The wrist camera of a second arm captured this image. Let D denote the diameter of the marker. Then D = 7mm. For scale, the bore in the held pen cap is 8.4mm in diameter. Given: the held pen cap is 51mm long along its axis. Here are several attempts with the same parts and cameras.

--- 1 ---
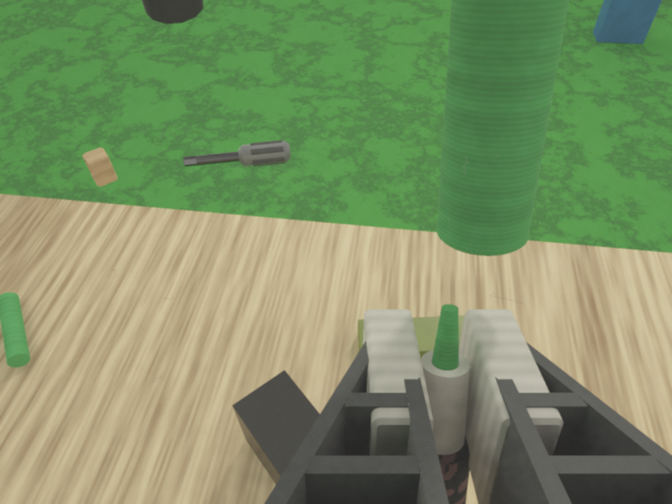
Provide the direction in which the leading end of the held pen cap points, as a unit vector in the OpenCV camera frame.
[0.04, 0.85, 0.52]

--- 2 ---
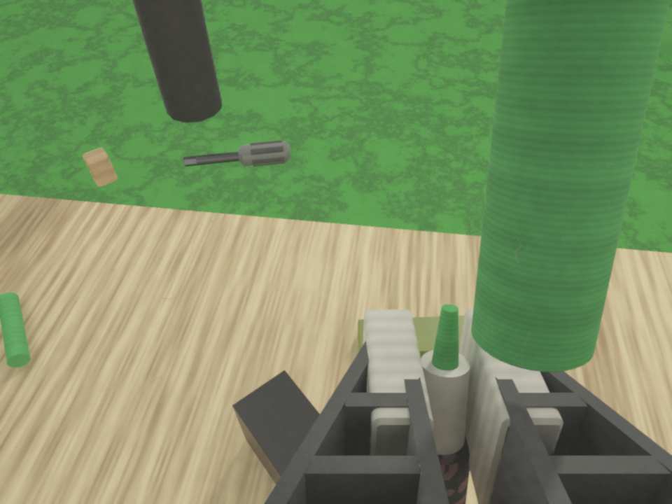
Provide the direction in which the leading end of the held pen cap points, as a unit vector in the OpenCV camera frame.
[0.01, 0.93, 0.38]

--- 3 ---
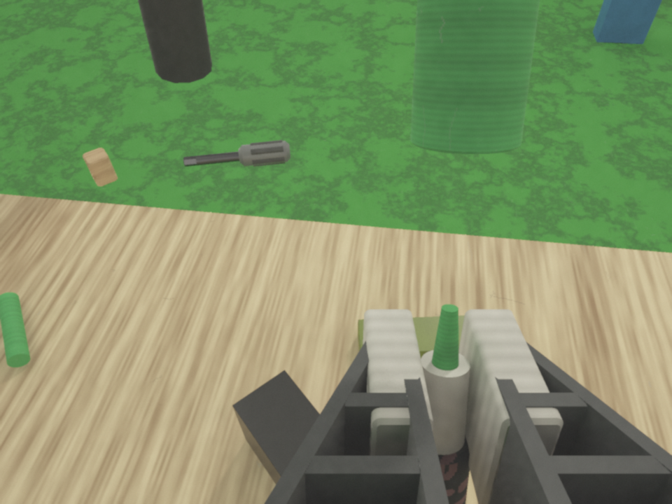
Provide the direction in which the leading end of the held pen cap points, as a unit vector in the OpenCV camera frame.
[0.01, 0.93, 0.38]

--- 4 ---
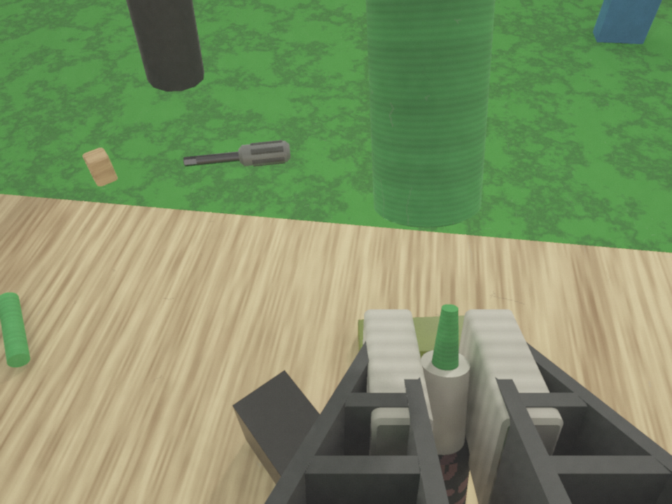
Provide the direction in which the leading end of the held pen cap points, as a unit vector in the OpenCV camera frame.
[0.07, 0.88, 0.47]

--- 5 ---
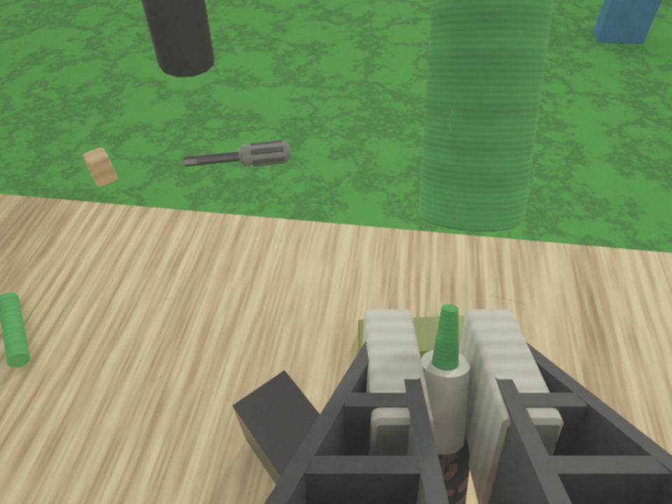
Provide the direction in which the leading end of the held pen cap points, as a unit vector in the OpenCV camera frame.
[-0.01, 0.94, 0.34]

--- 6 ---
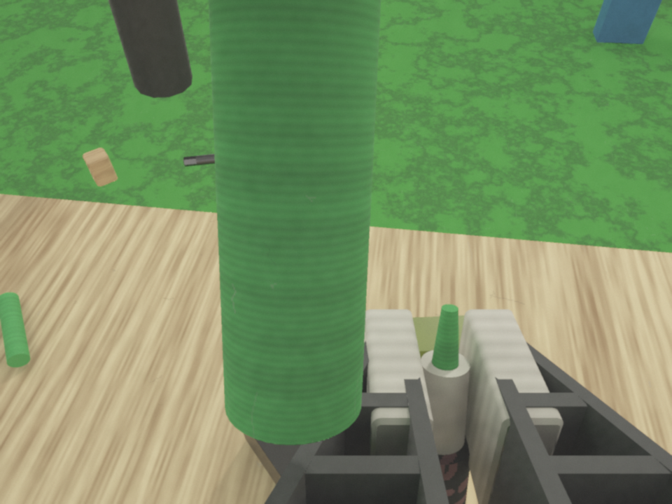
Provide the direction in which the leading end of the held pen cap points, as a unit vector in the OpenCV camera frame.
[-0.03, 0.96, 0.29]

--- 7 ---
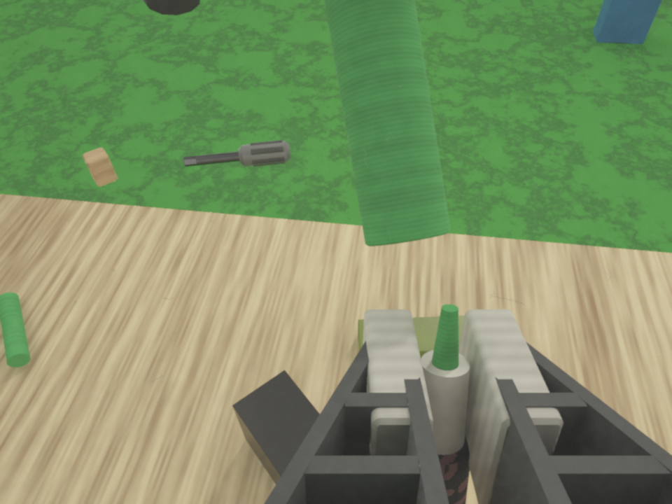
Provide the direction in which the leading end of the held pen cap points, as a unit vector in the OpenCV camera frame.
[0.17, 0.98, 0.07]

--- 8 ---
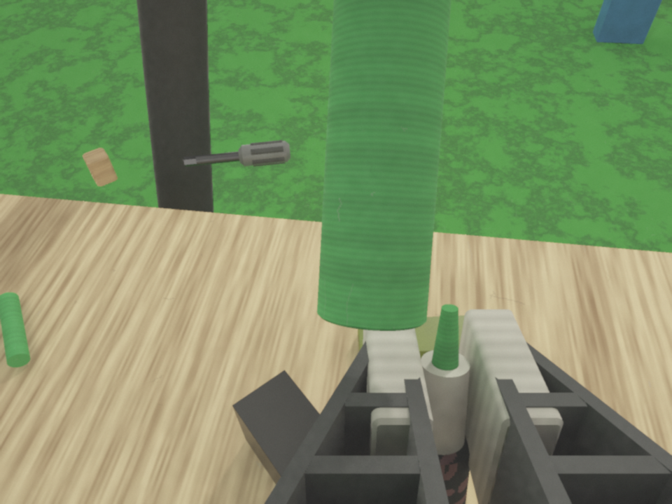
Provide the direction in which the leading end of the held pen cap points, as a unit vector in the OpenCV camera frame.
[-0.06, 0.99, 0.10]
